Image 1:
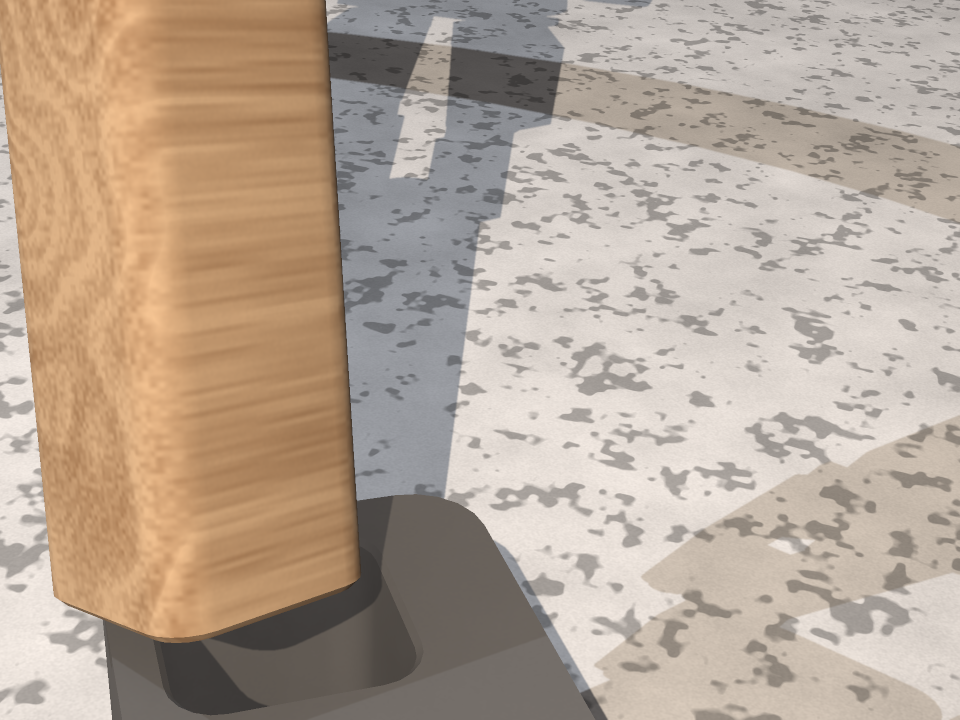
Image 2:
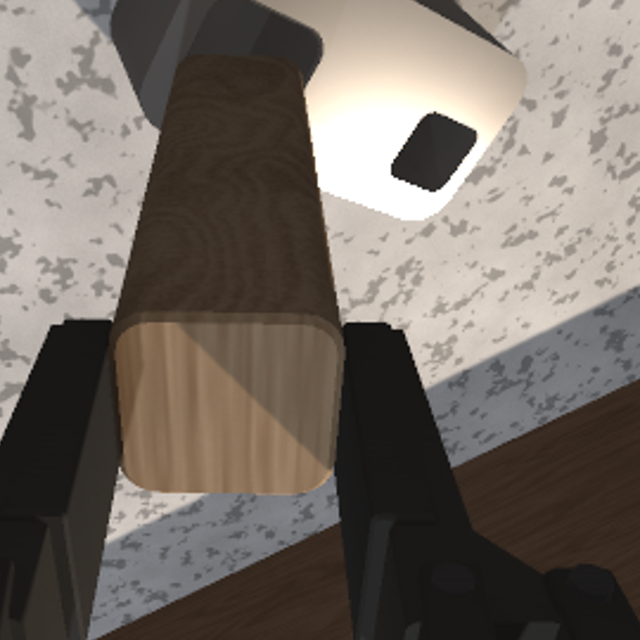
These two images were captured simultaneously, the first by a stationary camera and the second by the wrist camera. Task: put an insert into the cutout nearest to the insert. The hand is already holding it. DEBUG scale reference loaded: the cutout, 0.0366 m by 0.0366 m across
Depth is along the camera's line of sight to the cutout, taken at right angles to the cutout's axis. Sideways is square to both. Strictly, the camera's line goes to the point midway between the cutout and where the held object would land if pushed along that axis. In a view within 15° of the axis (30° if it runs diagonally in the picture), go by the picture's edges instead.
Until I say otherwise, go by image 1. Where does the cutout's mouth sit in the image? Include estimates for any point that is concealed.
[280, 616]
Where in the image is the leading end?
[208, 590]
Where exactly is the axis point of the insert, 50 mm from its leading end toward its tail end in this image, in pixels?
[181, 255]
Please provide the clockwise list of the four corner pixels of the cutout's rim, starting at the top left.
[144, 564], [365, 531], [428, 672], [177, 718]
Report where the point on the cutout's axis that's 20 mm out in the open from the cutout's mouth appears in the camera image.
[277, 508]
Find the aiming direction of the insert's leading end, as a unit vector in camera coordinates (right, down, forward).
[0.05, 0.98, 0.17]
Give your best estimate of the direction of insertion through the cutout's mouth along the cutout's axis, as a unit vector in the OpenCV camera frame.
[-0.05, 0.88, 0.48]
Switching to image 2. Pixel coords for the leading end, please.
[238, 118]
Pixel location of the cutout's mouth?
[247, 73]
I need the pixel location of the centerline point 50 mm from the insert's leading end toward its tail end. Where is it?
[235, 186]
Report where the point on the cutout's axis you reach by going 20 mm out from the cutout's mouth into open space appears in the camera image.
[267, 106]
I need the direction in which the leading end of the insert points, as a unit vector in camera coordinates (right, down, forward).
[-0.01, -0.58, 0.82]
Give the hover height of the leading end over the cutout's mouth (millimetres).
7 mm
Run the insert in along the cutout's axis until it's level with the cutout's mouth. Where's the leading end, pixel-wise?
[231, 106]
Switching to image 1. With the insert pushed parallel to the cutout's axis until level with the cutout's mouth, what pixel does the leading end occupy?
[210, 629]
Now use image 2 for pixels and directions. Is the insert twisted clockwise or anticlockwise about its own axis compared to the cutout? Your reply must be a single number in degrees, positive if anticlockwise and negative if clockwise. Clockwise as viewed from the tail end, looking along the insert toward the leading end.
27
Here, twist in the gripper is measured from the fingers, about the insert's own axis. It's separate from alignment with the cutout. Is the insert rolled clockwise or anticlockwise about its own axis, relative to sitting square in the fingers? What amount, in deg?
0 degrees
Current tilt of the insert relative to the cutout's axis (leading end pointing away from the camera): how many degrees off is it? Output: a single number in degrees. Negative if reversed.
17
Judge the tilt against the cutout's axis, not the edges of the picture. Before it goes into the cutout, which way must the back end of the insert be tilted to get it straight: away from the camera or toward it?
The back end must be tilted 17° away from the camera.
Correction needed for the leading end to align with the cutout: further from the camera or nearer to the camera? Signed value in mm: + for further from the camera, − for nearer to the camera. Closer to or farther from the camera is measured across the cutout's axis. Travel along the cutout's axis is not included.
-6
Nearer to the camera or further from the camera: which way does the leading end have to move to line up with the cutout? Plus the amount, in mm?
Nearer, 6 mm
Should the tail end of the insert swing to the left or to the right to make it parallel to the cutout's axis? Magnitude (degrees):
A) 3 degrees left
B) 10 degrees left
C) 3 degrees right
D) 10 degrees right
D
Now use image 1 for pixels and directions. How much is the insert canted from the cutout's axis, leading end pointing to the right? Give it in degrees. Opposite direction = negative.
2
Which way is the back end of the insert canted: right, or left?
It's canted left.
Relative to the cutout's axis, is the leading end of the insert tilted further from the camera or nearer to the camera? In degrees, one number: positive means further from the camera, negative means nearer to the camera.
-19
